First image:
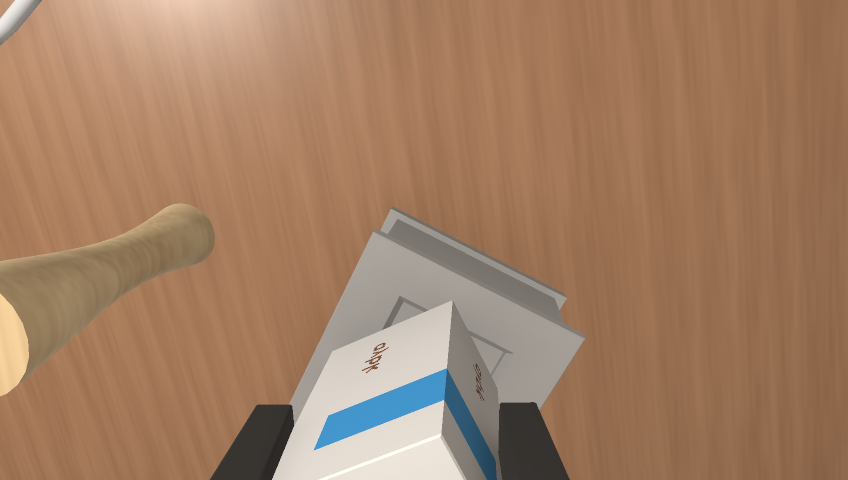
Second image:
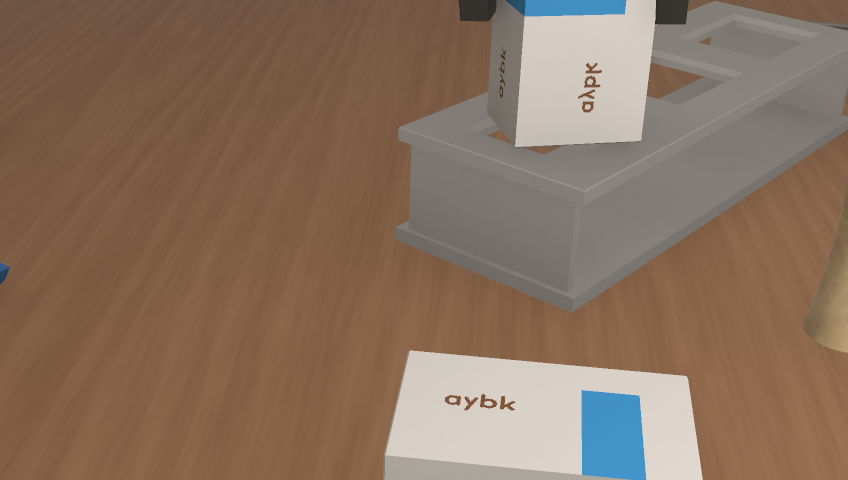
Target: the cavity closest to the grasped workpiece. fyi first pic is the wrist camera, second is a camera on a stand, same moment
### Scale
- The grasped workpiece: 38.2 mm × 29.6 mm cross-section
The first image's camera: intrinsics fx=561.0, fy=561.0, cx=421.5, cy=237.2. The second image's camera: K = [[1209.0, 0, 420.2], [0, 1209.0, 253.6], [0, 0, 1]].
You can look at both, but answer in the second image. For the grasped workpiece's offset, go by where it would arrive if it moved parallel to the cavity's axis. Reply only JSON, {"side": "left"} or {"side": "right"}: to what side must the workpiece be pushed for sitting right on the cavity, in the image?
{"side": "left"}
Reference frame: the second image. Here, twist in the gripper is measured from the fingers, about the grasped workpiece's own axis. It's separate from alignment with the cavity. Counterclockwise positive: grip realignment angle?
-25.4°
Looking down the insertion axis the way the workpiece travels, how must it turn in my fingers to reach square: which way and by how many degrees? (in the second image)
Clockwise, 25.4 degrees
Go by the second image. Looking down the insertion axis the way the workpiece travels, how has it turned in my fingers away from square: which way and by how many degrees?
Counterclockwise, 25.4 degrees
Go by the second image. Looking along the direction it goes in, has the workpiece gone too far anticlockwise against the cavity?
No
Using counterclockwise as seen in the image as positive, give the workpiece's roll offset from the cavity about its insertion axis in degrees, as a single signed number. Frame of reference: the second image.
-37.4
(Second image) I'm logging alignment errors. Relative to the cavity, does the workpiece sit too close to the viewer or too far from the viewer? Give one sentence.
It sits too close to the viewer.
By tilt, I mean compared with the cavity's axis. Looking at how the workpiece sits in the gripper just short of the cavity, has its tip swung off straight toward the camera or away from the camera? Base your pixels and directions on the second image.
Its tip has swung 2.0° toward the camera.
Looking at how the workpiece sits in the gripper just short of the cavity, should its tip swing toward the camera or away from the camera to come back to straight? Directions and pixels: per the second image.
Its tip should swing 2.0° away from the camera.
